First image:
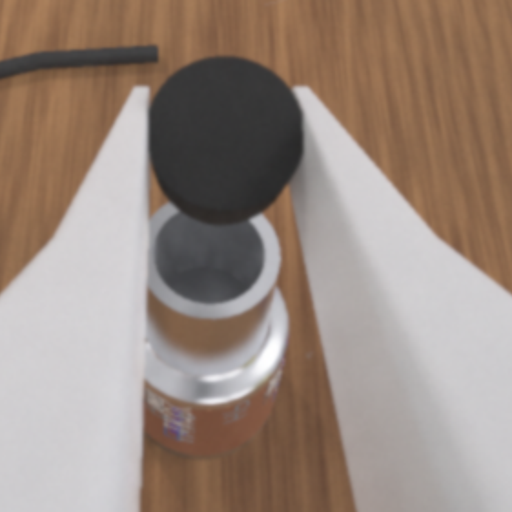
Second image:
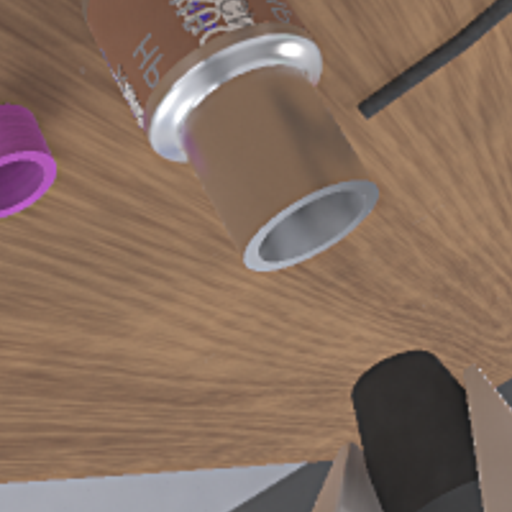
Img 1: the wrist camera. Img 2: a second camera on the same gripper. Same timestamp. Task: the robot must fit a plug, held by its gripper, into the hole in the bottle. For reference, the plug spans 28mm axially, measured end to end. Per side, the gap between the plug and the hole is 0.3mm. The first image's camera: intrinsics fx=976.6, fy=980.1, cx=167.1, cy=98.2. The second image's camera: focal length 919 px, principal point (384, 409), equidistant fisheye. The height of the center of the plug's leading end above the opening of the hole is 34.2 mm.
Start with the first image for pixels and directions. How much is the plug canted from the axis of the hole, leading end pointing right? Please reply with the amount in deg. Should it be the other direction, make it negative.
-1
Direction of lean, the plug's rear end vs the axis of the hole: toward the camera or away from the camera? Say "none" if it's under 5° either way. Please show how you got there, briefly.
Leading end at (217, 177)
20 mm back along its center line: (223, 145)
If it were straight, that would be at (223, 107)
The difference has a component of 33.7 px toward the camera
At about 5.22 px/mm, that's 33.7 / 5.22 = 6.5 mm
Its rear end leans asin(6.5 / 20) = 19° that way, so its leading end points away from the camera
So: toward
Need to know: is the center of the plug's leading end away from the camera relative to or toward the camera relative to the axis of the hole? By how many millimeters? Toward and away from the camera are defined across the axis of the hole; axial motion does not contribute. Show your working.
The first image: leading end at (217, 177), hole at (209, 252)
The second image: leading end at (395, 380), hole at (312, 227)
Let g be the gap along the axis, d the offset away from the first image's camera, and s the offset to the right in the first image
s ≈ 0.6 mm
In the first image it looks 12.8 mm out along the axis: 0.48 g + 0.88 d = 12.8
In the second image it looks 30.3 mm out along the axis: 0.93 g + 0.36 d + 0.04 s = 30.3
Solving: g = 34.1 mm, d = -4.1 mm
So: toward, 4.1 mm
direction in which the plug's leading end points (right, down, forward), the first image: [0.01, 0.32, 0.95]
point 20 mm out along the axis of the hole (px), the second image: (364, 315)
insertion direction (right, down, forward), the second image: [-0.49, -0.85, 0.16]
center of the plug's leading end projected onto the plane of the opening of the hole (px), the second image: (303, 223)
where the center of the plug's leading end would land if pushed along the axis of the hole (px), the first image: (210, 271)
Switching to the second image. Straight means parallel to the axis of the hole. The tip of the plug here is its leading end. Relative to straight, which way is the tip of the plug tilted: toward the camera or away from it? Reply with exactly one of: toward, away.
away
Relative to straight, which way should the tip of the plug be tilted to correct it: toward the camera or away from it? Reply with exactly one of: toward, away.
toward
